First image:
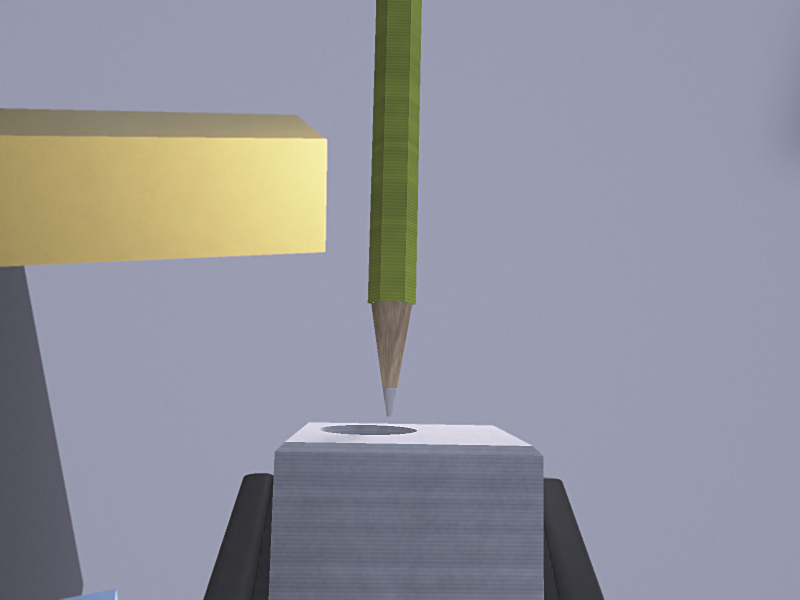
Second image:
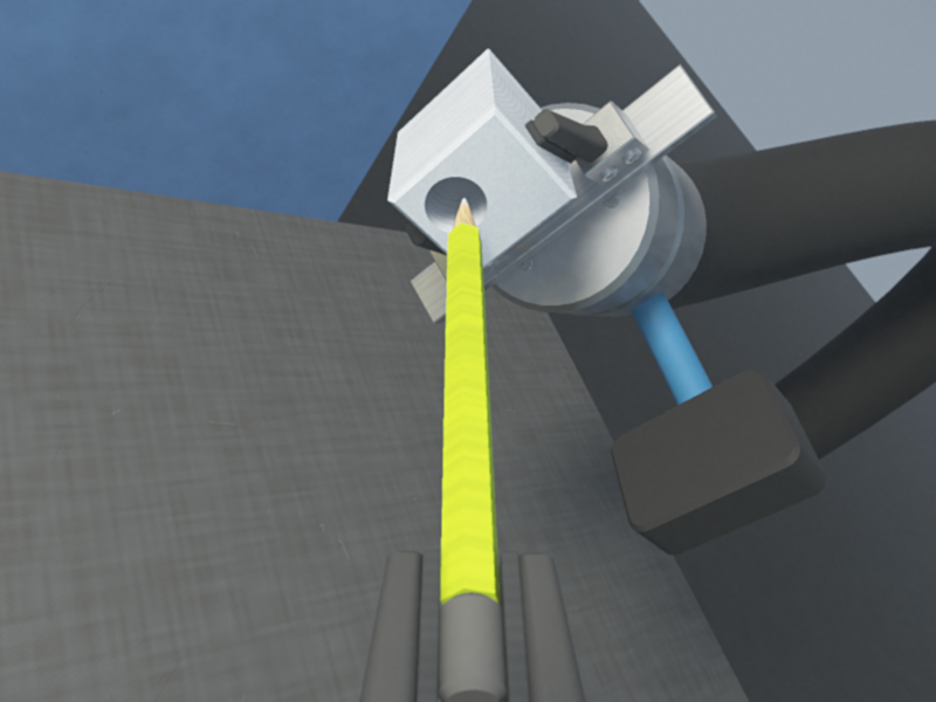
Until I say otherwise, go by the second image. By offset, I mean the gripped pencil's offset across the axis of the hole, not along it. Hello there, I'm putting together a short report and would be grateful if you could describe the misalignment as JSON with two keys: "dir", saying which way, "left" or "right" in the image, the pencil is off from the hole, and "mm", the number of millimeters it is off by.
{"dir": "right", "mm": 2.1}

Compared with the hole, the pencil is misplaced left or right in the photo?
Right

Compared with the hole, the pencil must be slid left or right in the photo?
Left

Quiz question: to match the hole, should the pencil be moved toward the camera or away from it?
Away from it

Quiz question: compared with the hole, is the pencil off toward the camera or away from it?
Toward it
